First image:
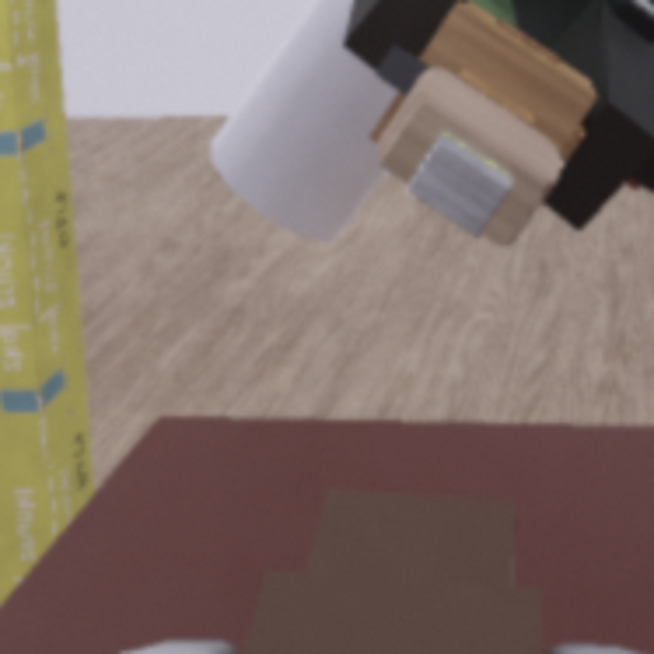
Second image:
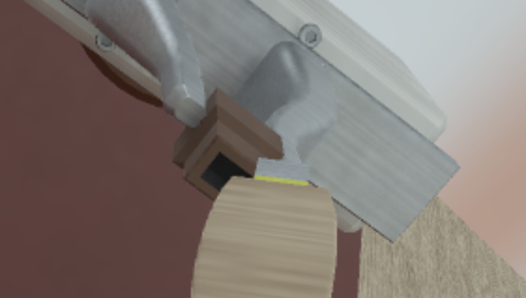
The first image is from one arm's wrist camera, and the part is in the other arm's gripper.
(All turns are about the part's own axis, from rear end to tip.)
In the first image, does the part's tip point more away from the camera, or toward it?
Toward
